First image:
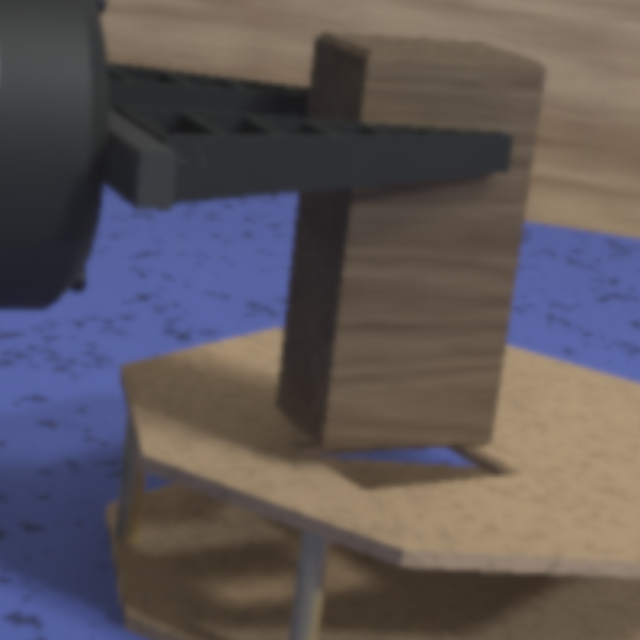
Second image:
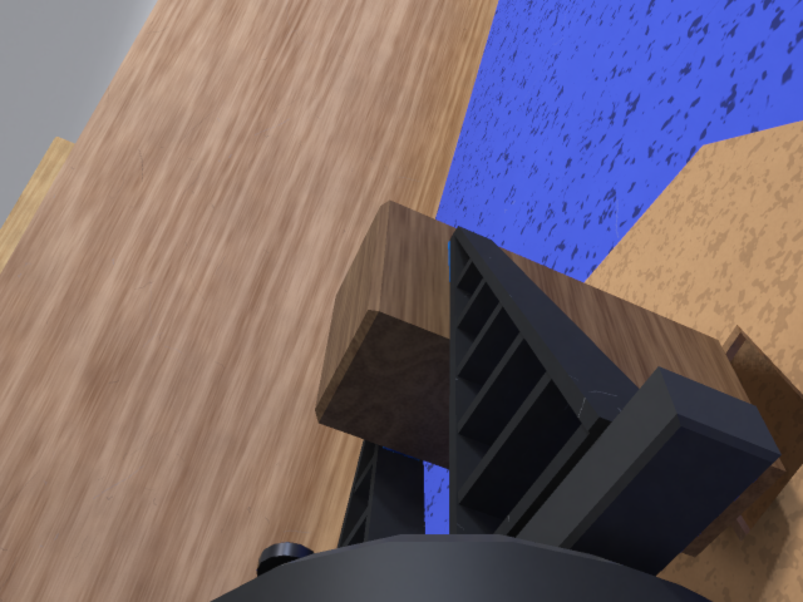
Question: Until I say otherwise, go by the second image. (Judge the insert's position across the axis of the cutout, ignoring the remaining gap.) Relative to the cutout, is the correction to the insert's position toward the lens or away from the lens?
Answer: Away from the lens

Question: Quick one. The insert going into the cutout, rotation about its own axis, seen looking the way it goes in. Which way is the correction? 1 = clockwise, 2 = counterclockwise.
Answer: 2

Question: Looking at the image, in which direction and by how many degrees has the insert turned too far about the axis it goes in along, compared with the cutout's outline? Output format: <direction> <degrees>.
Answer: clockwise 9.8

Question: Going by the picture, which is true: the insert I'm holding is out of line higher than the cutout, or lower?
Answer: lower

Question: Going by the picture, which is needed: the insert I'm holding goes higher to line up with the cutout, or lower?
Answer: higher
